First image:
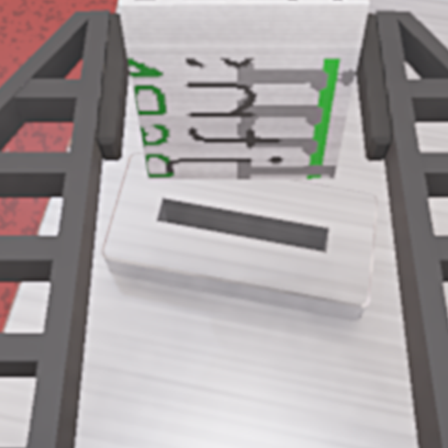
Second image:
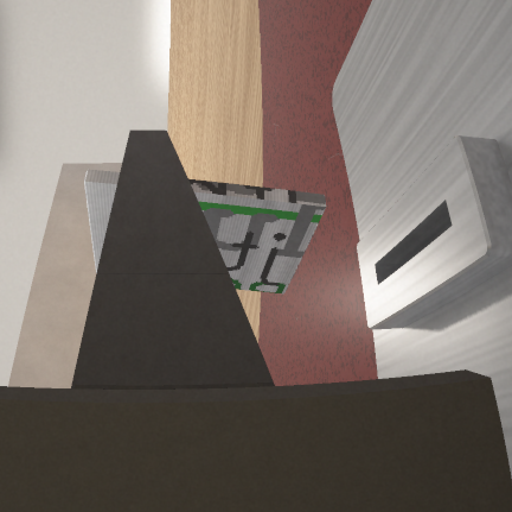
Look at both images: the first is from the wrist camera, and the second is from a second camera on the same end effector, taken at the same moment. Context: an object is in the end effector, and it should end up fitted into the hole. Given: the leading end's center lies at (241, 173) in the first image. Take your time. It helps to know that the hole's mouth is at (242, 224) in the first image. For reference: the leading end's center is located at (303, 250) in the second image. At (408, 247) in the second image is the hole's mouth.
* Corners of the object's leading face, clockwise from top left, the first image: (149, 166), (332, 166), (334, 180), (148, 180)
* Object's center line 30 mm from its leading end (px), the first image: (243, 9)
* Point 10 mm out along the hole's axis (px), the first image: (243, 197)
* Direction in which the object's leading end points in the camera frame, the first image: [0.00, 0.66, 0.75]
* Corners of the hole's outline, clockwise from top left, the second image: (374, 264), (445, 199), (452, 225), (377, 285)
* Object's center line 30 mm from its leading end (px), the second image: (104, 229)
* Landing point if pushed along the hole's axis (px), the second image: (407, 249)
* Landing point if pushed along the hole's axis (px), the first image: (239, 225)
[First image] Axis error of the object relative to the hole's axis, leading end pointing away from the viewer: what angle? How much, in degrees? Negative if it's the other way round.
-7
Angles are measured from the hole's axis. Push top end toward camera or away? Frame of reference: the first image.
toward
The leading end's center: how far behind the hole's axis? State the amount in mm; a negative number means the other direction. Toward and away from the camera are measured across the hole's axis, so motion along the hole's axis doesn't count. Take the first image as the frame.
0
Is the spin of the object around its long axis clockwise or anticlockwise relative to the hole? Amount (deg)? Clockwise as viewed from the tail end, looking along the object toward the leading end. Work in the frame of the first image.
Anticlockwise, 11 deg
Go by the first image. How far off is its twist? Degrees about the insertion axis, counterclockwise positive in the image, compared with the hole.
+11
